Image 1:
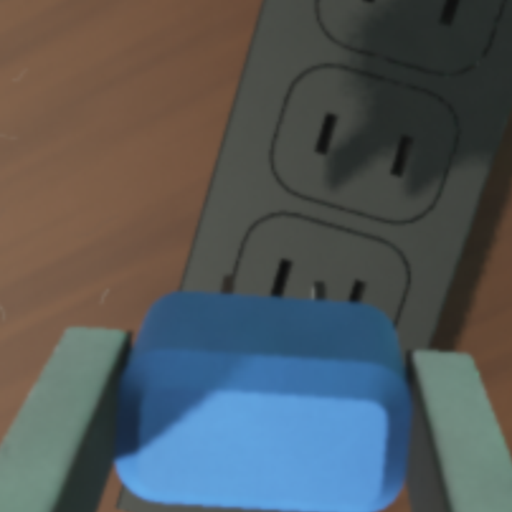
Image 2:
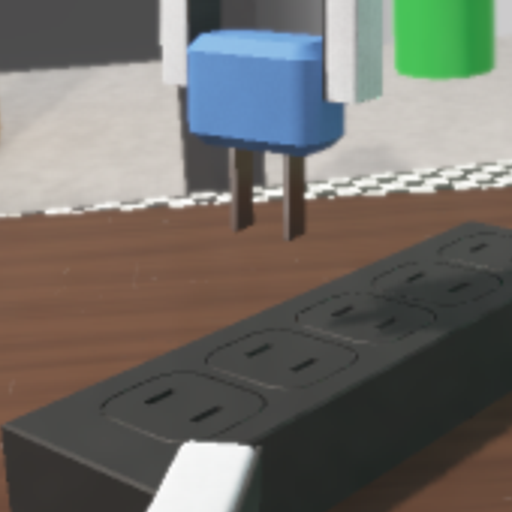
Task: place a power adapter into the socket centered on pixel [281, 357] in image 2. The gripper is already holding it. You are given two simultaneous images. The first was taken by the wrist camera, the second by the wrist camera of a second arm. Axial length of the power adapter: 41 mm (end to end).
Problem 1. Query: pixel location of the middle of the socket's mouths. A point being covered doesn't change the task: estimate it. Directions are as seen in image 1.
x=318, y=289
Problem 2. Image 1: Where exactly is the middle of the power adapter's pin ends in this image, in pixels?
x=273, y=298
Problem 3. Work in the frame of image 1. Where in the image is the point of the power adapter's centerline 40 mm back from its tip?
x=262, y=443
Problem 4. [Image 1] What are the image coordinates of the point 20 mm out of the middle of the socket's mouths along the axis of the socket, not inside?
x=316, y=344
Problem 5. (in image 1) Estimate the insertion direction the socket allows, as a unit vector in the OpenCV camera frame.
[0.02, -0.18, 0.98]
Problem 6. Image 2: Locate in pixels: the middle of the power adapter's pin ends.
x=268, y=233
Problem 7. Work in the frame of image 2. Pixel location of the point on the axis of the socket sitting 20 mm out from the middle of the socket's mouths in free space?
x=275, y=263
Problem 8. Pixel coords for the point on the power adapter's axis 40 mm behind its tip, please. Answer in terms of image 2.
x=266, y=39
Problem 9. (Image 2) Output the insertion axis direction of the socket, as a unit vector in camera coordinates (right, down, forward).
[0.03, 0.97, 0.22]
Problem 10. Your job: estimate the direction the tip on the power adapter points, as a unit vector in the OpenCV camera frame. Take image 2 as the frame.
[-0.02, 0.98, 0.20]
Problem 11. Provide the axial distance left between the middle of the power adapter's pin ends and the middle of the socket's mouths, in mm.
23.0 mm
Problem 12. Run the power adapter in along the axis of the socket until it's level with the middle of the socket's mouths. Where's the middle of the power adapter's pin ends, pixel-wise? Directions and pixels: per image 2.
x=274, y=338
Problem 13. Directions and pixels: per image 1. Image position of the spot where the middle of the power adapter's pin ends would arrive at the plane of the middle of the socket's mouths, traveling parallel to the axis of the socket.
x=281, y=240
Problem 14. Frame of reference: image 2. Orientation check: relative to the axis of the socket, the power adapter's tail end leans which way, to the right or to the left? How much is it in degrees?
Right, 3°
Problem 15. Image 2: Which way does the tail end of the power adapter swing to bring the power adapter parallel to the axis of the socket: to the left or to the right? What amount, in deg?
Left, 3°
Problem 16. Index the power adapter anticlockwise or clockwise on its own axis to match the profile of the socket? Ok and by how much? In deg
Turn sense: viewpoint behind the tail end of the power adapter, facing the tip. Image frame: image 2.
Clockwise, 12°
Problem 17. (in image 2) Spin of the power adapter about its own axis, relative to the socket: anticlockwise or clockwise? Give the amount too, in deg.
Anticlockwise, 12°
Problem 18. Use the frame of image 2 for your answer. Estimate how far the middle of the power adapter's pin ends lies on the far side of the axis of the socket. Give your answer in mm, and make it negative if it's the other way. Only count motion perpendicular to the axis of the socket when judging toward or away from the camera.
10.3
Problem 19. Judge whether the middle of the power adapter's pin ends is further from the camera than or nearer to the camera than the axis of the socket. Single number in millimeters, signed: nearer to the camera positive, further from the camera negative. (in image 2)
-10.3
